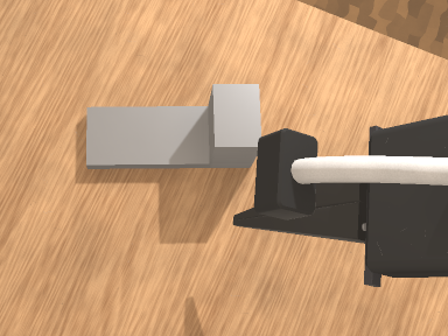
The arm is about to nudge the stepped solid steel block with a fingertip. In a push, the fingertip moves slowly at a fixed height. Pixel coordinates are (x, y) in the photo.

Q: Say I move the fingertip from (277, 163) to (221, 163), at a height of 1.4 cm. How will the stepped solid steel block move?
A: It slides, and turns clockwise by about 15° (seen from above).
